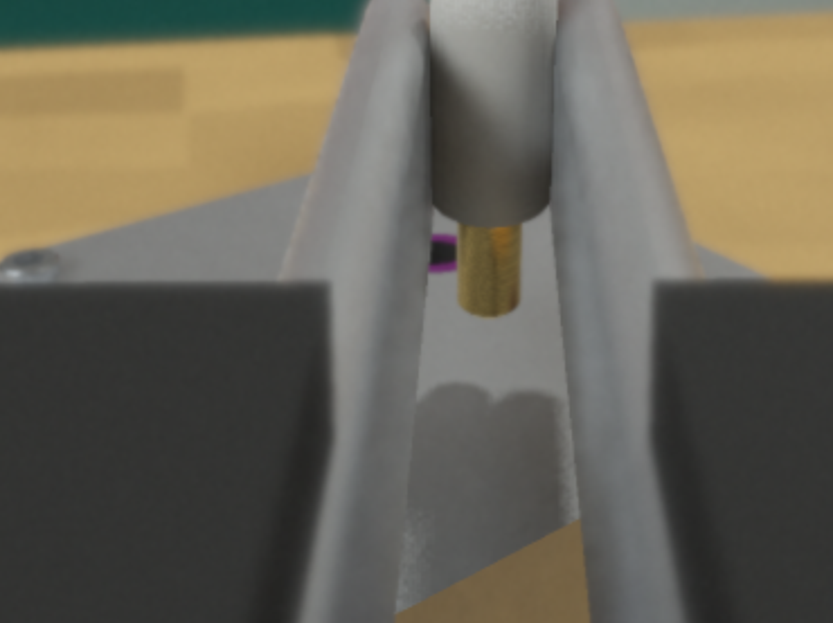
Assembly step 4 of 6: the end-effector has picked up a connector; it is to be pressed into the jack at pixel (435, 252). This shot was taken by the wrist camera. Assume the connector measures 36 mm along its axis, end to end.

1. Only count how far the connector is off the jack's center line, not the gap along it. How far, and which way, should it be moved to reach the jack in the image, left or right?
5.0 mm left
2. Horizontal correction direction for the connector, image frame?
left
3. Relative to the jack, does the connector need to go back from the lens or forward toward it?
Back from the lens, 24.5 mm.
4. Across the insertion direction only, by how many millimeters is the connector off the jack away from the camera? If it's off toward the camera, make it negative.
-24.5 mm
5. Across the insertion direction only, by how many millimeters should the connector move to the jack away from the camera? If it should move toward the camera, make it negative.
+24.5 mm
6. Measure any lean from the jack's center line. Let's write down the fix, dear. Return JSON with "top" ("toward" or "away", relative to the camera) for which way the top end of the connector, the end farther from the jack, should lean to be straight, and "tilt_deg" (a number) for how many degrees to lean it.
{"top": "away", "tilt_deg": 8}
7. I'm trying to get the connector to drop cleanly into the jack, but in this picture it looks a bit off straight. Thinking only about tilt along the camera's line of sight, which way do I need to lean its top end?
Away from the camera
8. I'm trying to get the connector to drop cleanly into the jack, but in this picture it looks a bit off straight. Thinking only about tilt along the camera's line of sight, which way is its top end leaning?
Toward the camera
